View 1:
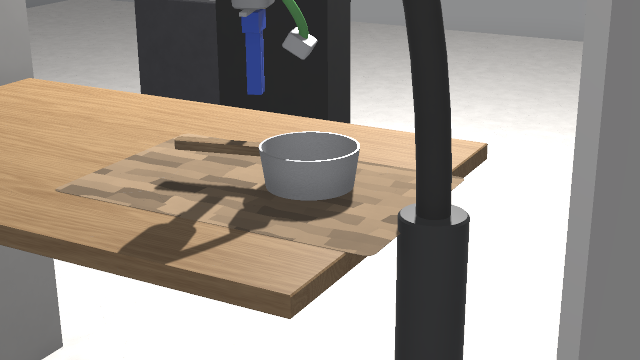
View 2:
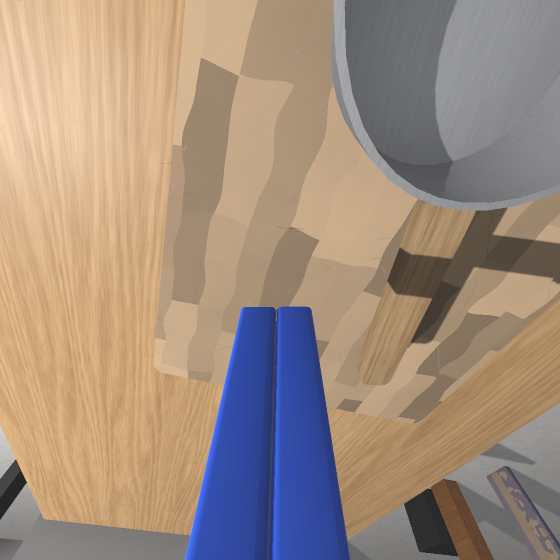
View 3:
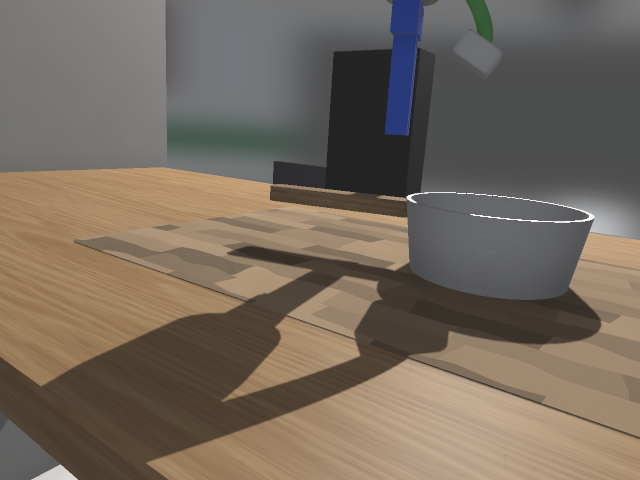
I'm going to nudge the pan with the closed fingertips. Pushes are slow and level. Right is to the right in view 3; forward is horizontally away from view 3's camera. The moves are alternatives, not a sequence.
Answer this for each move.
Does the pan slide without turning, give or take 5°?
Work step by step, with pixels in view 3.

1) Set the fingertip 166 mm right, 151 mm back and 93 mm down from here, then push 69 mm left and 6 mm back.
Center of mass: (477, 246)
Path: (634, 276) to (547, 273)
Looking along the push, its line passes 50 mm left of the center of mass.
Pushing on the left turns it clockwise.
Answer: No

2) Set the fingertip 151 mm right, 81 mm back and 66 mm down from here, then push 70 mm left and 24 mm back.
Center of mass: (477, 246)
Path: (572, 221) to (505, 222)
Looking along the push, its line passes 2 mm left of the center of mass.
That leaves almost no lever to turn it.
Answer: Yes

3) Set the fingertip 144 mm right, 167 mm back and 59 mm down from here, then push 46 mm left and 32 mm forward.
Center of mass: (477, 246)
Path: (626, 235) to (541, 222)
Looking along the push, its line passes 2 mm right of the center of mass.
That leaves almost no lever to turn it.
Answer: Yes

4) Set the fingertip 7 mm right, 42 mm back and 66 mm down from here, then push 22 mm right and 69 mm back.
Center of mass: (477, 246)
Path: (404, 205) to (444, 219)
Looking along the push, its line passes 29 mm right of the center of mass.
Pushing on the right turns it counterclockwise.
Answer: No

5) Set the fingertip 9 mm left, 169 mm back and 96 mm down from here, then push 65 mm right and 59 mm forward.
Center of mass: (477, 246)
Path: (408, 273) to (472, 256)
Looking along the push, its line passes 2 mm left of the center of mass.
That leaves almost no lever to turn it.
Answer: Yes

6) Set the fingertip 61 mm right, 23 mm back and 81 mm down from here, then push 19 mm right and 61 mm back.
Center of mass: (477, 246)
Path: (452, 220) to (491, 234)
Looking along the push, its line passes 28 mm left of the center of mass.
Pushing on the left turns it clockwise.
Answer: No

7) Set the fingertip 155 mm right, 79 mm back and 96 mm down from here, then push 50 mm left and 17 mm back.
Center of mass: (477, 246)
Path: (570, 254) to (523, 256)
Looking along the push, its line passes 1 mm left of the center of mass.
That leaves almost no lever to turn it.
Answer: Yes

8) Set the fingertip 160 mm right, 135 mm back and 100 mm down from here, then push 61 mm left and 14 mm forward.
Center of mass: (477, 246)
Path: (611, 277) to (528, 267)
Looking along the push, its line passes 1 mm left of the center of mass.
That leaves almost no lever to turn it.
Answer: Yes
